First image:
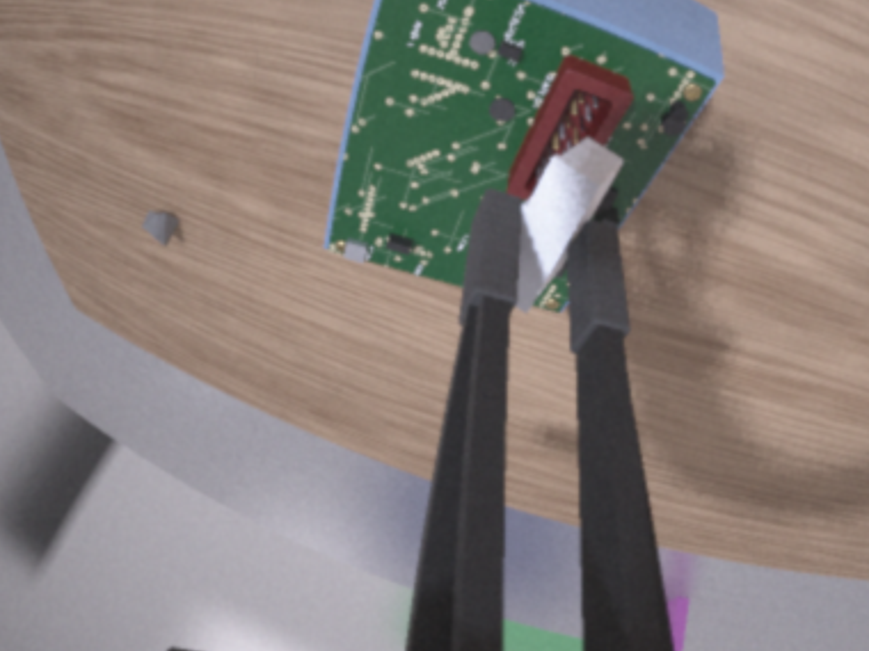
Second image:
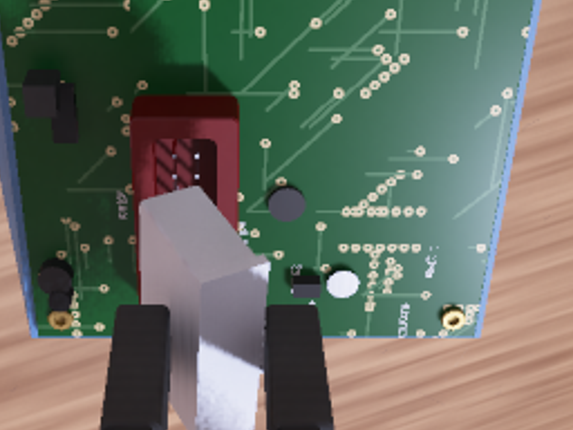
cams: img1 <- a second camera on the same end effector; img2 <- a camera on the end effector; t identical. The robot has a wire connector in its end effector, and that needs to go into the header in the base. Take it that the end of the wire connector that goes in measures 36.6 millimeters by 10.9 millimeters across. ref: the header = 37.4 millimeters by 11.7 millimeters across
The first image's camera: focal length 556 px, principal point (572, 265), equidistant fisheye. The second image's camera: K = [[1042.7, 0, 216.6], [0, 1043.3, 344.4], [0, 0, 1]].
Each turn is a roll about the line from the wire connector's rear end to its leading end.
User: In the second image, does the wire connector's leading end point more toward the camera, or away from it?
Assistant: away

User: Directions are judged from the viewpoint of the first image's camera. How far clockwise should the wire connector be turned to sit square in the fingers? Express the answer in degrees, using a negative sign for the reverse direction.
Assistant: -2.4
